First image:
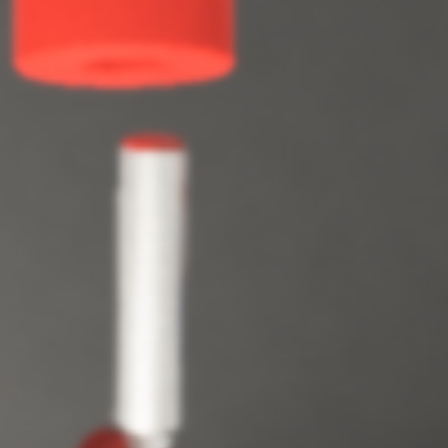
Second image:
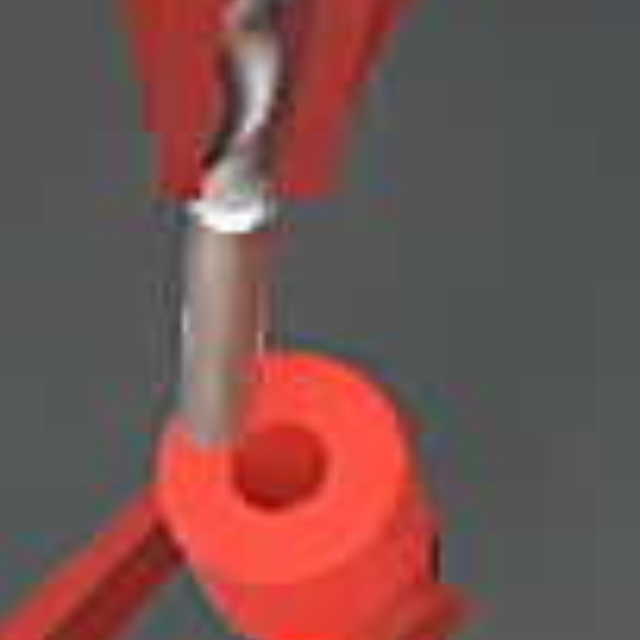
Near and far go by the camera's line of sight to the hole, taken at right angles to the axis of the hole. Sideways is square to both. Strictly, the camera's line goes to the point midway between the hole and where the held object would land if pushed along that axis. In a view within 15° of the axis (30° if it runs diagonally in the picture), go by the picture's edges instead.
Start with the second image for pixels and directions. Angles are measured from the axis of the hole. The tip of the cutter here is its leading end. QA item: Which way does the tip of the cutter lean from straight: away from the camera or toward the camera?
The tip leans 6° toward the camera.
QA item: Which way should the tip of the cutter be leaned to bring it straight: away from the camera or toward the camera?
The tip should be leaned 6° away from the camera.
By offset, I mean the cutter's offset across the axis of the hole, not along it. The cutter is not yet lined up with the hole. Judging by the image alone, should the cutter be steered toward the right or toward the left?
Toward the right
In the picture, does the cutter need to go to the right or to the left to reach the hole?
It needs to go to the right.
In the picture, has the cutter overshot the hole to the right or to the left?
It has overshot to the left.
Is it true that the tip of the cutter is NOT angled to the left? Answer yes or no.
no
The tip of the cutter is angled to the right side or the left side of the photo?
It is angled to the left side.
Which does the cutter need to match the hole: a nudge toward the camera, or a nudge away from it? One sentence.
It needs a nudge toward the camera.
